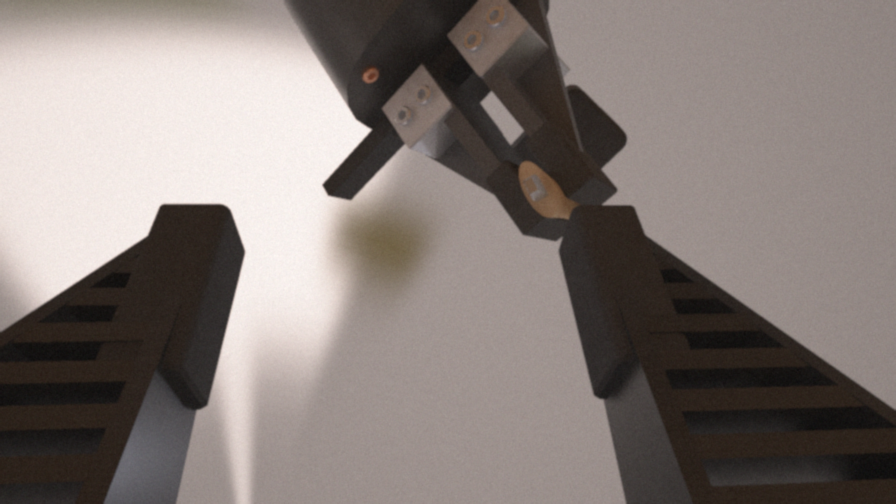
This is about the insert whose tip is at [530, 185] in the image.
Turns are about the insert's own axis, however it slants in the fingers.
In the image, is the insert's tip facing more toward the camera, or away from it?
Toward

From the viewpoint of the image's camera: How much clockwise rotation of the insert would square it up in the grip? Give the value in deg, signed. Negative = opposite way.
-8.6

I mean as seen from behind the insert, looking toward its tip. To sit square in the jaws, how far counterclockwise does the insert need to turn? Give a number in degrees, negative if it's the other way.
-8.6

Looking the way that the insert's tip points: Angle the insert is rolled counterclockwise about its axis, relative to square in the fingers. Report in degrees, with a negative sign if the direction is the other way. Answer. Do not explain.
+8.6

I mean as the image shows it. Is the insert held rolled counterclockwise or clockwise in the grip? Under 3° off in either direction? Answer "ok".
Clockwise
